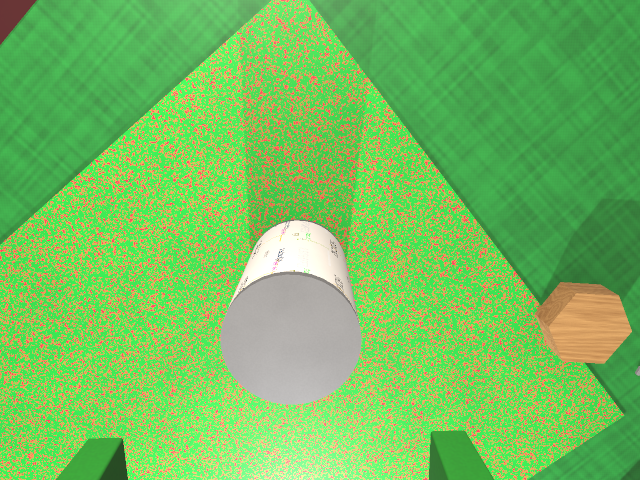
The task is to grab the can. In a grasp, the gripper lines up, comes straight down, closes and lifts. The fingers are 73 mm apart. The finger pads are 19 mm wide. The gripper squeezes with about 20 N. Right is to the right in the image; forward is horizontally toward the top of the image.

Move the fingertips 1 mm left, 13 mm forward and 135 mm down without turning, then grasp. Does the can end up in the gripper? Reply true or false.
false

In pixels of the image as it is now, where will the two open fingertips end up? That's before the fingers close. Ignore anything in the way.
(219, 261) and (368, 258)

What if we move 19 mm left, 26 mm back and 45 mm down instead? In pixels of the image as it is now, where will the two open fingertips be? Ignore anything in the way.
(123, 446) and (339, 441)

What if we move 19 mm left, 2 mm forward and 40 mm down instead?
(110, 382) and (342, 377)

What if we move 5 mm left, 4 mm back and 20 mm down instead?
(136, 436) and (397, 431)

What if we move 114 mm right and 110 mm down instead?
(467, 303) and (628, 300)

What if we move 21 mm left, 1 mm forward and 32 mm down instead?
(94, 396) and (338, 391)

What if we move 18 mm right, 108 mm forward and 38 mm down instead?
(208, 15) and (486, 11)
